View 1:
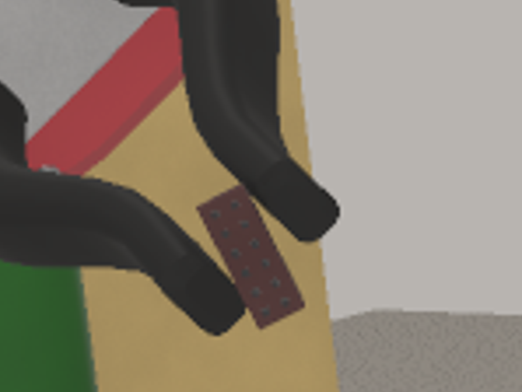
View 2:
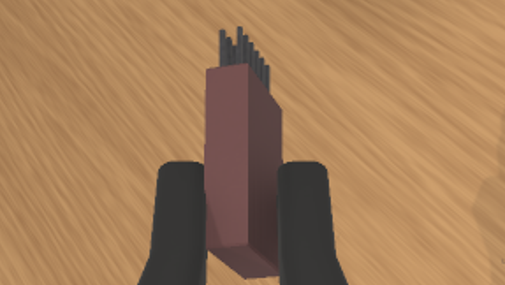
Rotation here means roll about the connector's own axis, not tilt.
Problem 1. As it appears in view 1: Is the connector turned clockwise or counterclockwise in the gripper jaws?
Clockwise

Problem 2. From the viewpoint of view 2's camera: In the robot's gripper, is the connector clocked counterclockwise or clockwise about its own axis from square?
Counterclockwise

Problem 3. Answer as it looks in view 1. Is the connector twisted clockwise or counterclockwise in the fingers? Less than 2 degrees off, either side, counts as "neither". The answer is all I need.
Clockwise

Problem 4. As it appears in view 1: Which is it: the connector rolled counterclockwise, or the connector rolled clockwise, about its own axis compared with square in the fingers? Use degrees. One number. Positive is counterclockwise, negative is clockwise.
-18
